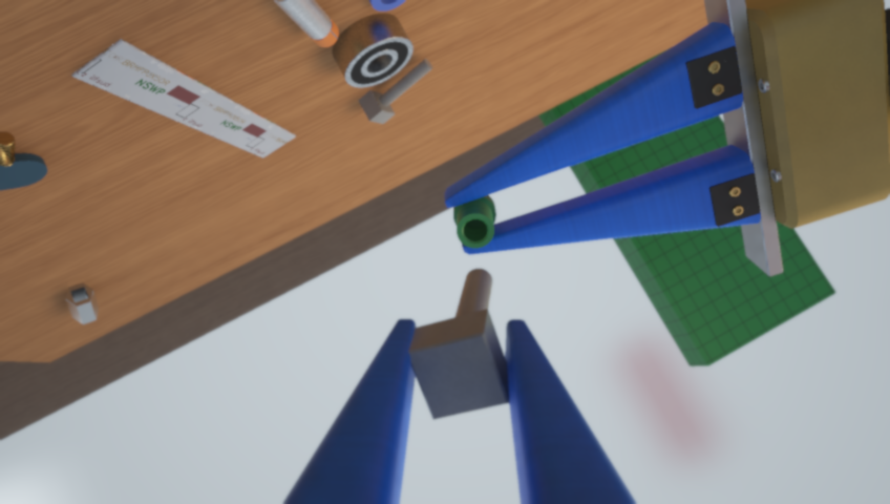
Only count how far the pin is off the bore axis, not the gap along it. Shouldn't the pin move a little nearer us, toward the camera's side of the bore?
No

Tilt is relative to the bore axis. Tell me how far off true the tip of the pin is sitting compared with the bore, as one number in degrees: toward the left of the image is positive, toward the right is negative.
-6°

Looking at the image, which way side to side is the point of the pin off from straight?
Right

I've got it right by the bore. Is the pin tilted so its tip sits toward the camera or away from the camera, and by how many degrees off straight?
Tip away from the camera, 6°
